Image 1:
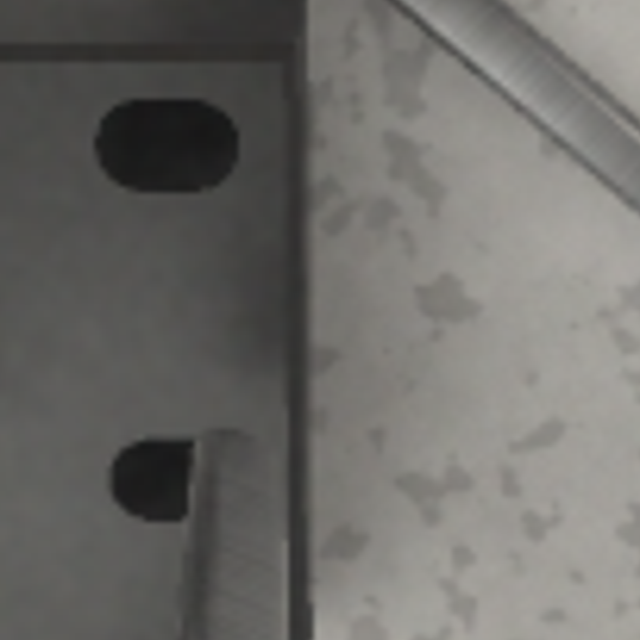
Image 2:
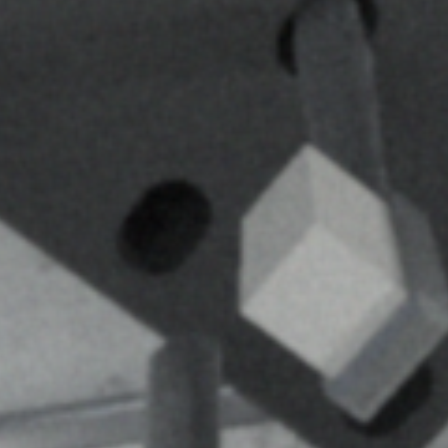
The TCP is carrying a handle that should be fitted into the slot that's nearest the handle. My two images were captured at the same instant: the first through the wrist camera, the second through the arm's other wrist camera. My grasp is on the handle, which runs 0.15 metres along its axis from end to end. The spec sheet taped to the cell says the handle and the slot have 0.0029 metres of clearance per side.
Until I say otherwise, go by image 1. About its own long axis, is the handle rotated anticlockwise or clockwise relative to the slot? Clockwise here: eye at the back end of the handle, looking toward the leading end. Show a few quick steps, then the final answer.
Across its leading end, its midline runs from [213, 435] to [265, 457]
Matched to the slot, that would run from [211, 446] to [268, 445]
So it's rolled about 26° clockwise
Answer: Clockwise
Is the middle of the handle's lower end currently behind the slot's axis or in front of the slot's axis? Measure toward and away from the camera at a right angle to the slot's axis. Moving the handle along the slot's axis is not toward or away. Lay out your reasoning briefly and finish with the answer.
Image 1: leading end at [239, 446], slot at [177, 480]
Image 2: leading end at [183, 344], slot at [164, 227]
Let g be the gap along the axis, d the offset away from image 1's camera, and s the offset to the right in image 1
s ≈ 6.8 mm
In image 1 it looks -5.0 mm out along the axis: 0.47 g + 0.88 d - 0.03 s = -5.0
In image 2 it looks 16.2 mm out along the axis: 0.34 g - 0.57 d + 0.75 s = 16.2
Solving: g = 12.4 mm, d = -12.1 mm
Answer: In front
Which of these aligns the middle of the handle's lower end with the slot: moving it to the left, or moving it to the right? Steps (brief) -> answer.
Leading end at [239, 446], slot at [177, 480]
Gap along the axis ≈ 12.5 mm
Pushed straight in, it lands at [244, 399]
Its miss has a component of 55.9 px to the right
Scale that way ≈ 8.2 px/mm
Offset = 55.9 / 8.2 = 6.8 mm
Answer: Left
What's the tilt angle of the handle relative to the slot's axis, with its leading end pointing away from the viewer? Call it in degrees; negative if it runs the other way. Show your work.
If it were straight, the handle would be seen about 27° from end-on
It's seen about 23° from end-on
Its back end leans 27 - 23 = 4° toward the viewer, so its leading end points away from the viewer
Answer: 4
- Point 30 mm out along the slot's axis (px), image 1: [155, 608]
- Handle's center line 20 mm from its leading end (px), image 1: [237, 518]
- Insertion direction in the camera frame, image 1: [0.00, -0.32, 0.95]
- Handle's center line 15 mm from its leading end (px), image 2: [182, 395]
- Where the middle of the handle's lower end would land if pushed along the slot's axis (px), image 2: [187, 311]
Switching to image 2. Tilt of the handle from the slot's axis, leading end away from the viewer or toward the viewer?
Toward
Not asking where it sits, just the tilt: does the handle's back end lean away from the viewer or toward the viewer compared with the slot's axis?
Away
